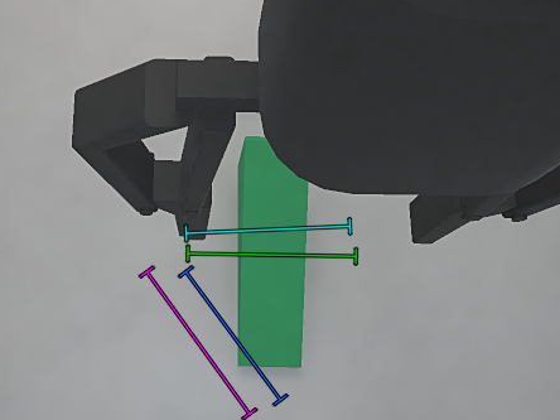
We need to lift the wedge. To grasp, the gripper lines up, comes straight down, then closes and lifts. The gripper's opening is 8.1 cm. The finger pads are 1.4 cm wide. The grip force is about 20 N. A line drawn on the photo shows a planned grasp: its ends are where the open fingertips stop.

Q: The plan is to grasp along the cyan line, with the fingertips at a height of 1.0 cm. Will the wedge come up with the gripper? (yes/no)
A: yes
